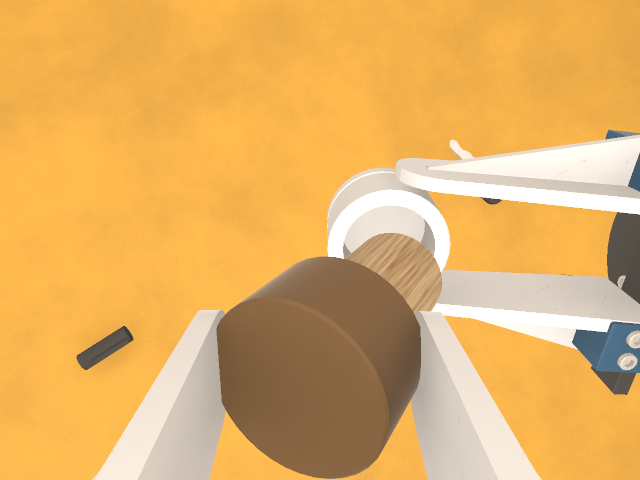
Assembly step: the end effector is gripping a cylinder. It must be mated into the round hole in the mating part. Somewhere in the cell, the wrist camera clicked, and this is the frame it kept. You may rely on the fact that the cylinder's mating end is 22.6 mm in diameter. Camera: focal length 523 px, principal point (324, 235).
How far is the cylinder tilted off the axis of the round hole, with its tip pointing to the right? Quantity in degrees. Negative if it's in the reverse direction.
25.8

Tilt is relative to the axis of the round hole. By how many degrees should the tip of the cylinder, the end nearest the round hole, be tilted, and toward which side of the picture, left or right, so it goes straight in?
25.8° to the left

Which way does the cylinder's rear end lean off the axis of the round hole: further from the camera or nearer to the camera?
nearer
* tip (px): (396, 277)
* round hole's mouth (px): (389, 248)
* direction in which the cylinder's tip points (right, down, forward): [0.46, -0.32, 0.83]
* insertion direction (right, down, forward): [0.00, -0.38, 0.92]
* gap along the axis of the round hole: 17.2 mm
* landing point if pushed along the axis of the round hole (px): (388, 248)
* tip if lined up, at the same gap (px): (397, 277)
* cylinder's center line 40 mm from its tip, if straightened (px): (426, 383)
